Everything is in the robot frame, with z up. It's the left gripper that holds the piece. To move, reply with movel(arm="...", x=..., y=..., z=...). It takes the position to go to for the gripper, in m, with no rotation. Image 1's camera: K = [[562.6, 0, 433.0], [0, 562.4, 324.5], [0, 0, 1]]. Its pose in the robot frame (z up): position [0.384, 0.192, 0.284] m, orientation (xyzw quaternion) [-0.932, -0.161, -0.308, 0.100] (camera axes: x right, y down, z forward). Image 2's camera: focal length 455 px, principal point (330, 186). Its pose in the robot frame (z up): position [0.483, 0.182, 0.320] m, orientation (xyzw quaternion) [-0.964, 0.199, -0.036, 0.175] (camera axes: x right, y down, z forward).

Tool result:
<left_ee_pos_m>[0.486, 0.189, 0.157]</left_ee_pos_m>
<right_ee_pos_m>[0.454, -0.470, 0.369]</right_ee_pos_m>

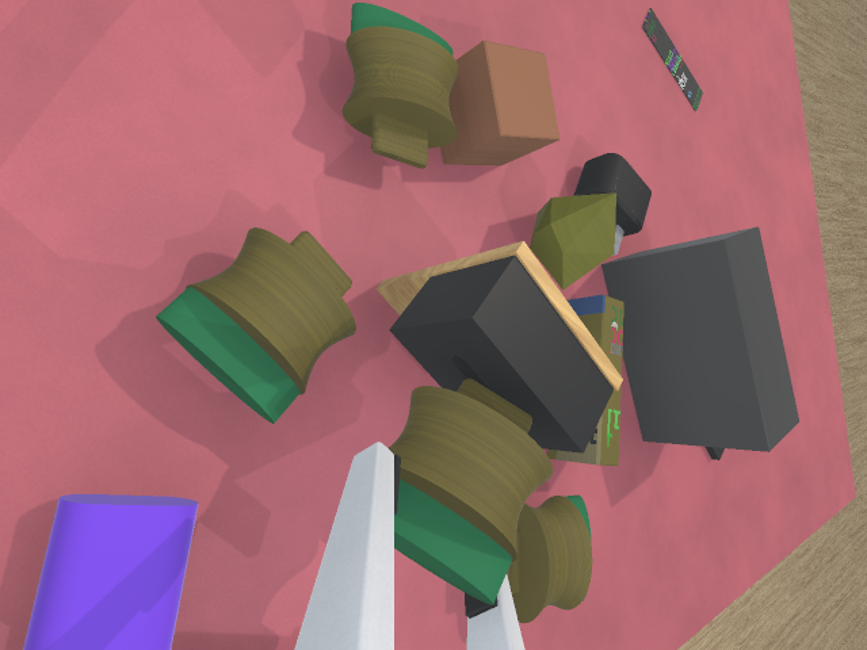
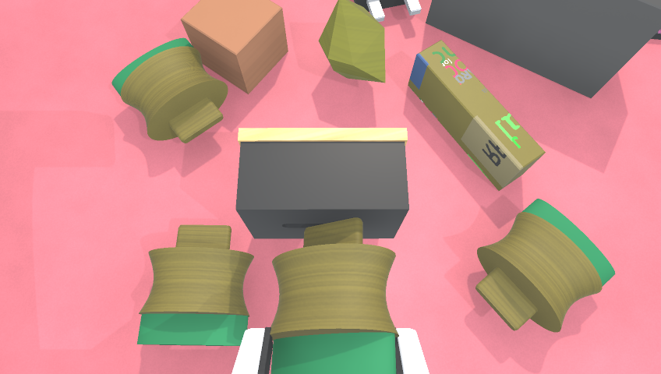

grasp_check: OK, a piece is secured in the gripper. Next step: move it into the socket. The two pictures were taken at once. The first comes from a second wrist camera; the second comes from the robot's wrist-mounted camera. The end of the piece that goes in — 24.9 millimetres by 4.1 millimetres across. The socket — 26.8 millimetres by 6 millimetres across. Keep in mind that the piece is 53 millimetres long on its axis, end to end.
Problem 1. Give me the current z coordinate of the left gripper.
0.157
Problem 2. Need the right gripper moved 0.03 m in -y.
movel(arm="right", x=0.454, y=-0.500, z=0.369)
